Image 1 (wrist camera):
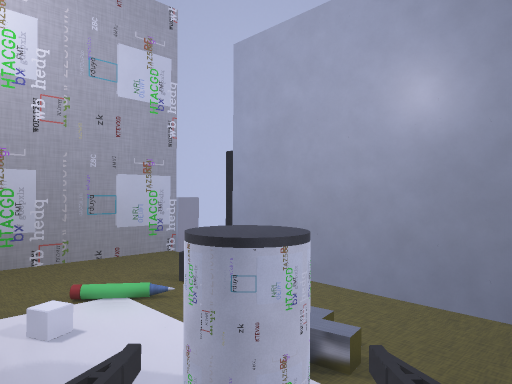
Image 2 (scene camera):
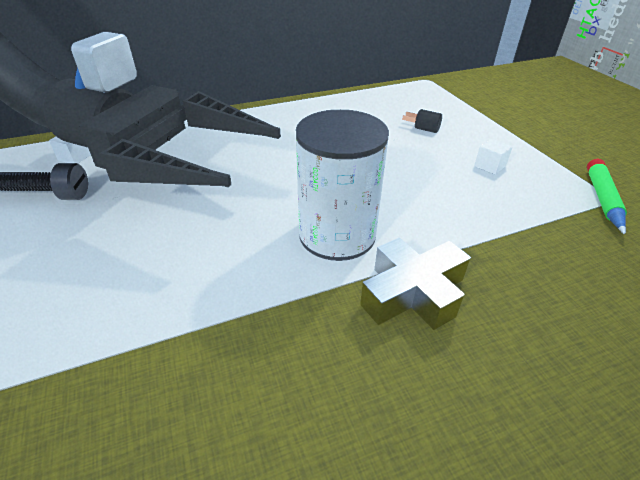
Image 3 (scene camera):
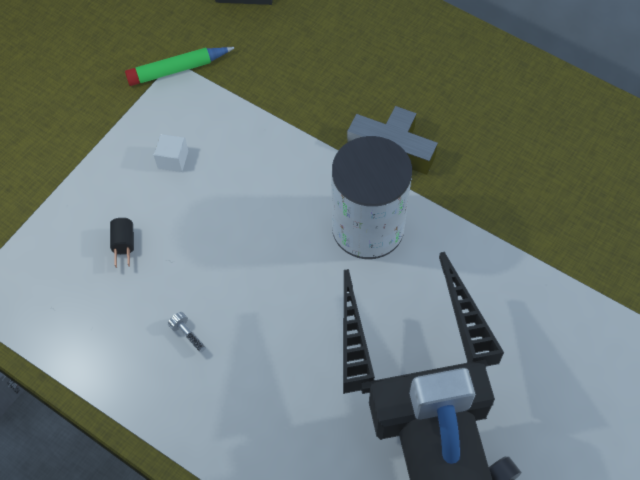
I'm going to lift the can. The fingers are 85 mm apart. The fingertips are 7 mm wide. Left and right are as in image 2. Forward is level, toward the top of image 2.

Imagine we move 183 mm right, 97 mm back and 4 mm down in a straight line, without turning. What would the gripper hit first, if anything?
The can
